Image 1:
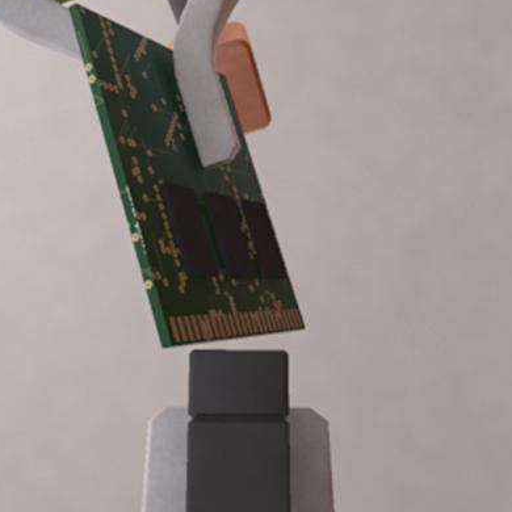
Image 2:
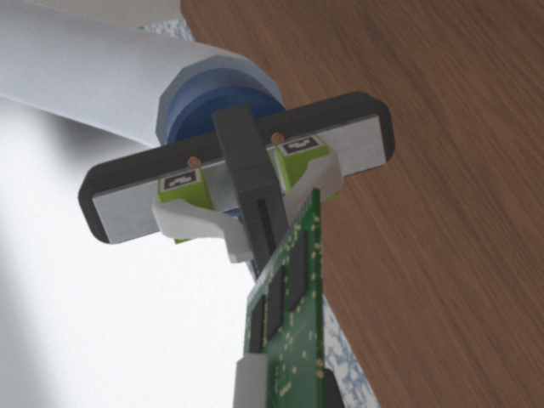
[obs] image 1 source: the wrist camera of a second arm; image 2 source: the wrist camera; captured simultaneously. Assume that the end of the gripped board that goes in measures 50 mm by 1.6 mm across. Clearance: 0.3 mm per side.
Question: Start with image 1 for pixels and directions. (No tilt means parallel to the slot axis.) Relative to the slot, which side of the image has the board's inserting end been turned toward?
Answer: Right

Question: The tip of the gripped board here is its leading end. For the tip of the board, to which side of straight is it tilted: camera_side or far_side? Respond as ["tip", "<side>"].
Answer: ["tip", "far_side"]

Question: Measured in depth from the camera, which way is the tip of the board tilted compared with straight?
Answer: Away from the camera

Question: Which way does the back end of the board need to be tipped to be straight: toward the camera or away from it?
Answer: The back end needs to be tipped away from the camera.

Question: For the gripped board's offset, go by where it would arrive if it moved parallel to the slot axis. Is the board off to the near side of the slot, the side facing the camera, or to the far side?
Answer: far

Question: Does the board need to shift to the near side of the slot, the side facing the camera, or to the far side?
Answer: near

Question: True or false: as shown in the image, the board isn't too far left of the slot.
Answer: True

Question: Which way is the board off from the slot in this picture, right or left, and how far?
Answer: Right, 1.0 mm
